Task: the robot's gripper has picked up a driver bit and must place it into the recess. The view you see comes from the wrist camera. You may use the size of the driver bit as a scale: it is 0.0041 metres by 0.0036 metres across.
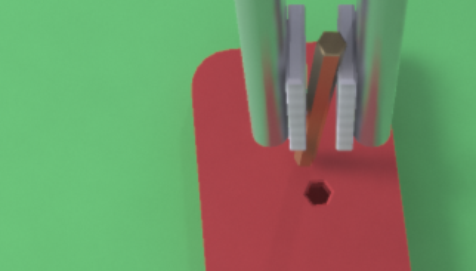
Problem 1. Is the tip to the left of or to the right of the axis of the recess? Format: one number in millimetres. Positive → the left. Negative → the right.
3
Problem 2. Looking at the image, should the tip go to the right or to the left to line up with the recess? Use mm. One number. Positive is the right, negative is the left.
3
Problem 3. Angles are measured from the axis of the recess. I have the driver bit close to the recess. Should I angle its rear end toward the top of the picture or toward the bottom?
Bottom
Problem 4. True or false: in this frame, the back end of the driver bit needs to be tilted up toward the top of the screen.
False
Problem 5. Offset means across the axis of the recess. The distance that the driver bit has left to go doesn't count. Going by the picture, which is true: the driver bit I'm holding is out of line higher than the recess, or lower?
higher
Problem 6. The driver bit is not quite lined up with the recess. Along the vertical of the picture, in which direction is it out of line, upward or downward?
Upward
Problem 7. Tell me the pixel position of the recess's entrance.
[318, 192]
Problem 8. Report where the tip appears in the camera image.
[304, 158]
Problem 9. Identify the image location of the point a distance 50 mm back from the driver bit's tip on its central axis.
[329, 53]
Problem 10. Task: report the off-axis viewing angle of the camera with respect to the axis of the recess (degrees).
12°
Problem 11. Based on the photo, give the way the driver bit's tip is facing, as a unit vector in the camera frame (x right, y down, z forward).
[-0.08, 0.28, 0.95]
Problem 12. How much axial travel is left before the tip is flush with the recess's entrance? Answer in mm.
Hard to tell from nearly end-on: about 0 to 15 mm. A look from the side would settle it.
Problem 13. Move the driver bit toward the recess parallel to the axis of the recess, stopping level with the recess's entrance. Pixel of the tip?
[304, 159]
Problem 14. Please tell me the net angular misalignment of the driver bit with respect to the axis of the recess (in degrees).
4°
